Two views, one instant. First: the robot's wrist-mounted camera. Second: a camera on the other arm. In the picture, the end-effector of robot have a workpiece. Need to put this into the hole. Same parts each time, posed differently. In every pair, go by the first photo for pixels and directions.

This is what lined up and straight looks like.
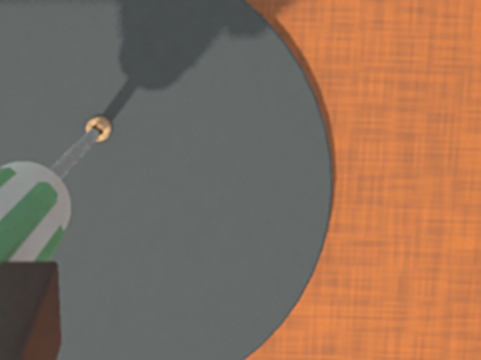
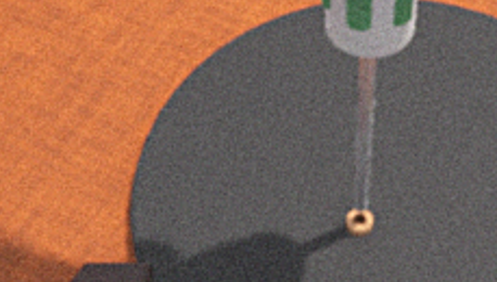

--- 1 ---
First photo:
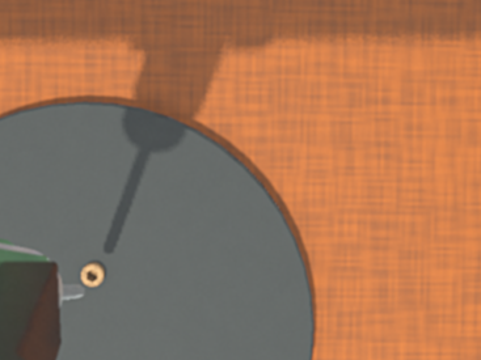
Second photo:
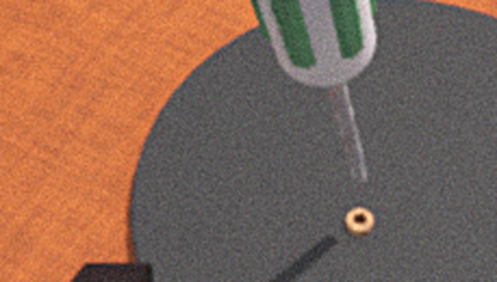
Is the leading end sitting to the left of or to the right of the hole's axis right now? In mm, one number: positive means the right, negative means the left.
0.0

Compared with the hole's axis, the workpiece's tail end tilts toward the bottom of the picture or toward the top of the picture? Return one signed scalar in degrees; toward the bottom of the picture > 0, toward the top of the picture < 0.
-15

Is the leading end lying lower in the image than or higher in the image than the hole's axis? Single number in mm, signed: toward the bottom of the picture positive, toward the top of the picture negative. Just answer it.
-1.0

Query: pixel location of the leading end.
(79, 291)

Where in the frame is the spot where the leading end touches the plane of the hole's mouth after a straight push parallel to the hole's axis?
(92, 272)

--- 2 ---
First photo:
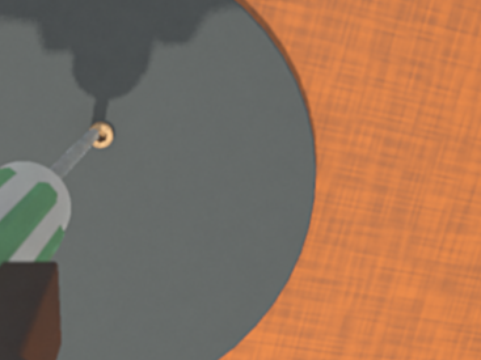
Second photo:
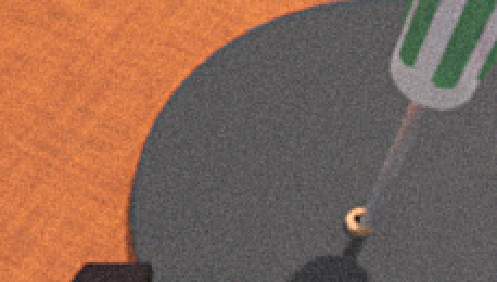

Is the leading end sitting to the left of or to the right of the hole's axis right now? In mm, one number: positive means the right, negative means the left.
-1.6

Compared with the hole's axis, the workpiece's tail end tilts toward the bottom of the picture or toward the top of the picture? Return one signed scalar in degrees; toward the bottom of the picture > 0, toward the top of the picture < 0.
-3

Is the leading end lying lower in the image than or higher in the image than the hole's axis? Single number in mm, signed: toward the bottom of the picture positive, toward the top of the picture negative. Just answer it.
-0.8

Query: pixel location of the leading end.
(93, 134)

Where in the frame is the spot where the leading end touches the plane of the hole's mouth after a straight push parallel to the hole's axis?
(93, 133)

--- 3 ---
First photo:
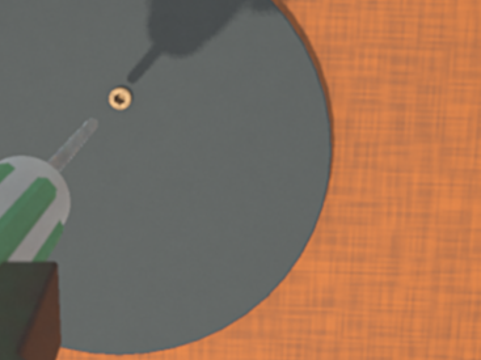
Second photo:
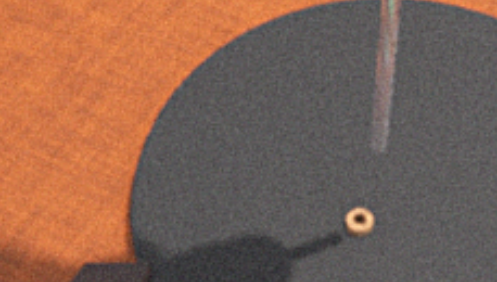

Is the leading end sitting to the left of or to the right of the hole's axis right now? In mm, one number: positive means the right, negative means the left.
-2.4

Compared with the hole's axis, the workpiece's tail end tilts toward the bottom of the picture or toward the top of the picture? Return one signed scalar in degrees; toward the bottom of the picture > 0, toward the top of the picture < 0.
2

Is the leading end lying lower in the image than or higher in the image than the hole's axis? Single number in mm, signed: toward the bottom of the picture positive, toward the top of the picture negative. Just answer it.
2.0

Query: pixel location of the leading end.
(92, 123)

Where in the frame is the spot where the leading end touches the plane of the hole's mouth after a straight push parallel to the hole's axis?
(111, 106)
